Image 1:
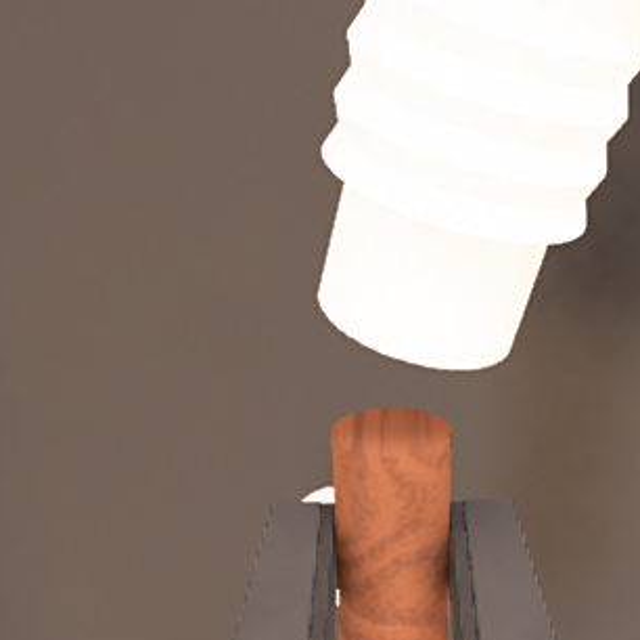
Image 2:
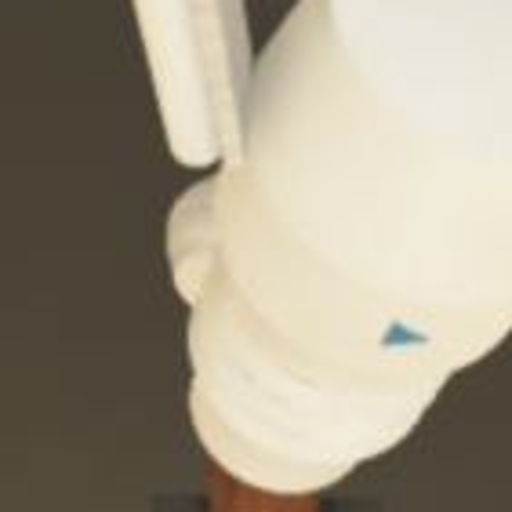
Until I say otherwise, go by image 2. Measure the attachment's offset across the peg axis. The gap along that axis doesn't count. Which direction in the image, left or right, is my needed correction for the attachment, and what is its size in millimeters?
Left, 2.8 mm

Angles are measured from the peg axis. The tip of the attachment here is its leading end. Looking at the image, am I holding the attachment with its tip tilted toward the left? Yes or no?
Yes

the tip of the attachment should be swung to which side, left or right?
right

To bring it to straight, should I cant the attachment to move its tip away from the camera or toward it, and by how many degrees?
Tip toward the camera, 8.7°

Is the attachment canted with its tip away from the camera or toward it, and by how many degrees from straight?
Tip away from the camera, 8.7°

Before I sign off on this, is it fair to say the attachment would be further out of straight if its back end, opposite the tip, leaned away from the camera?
No
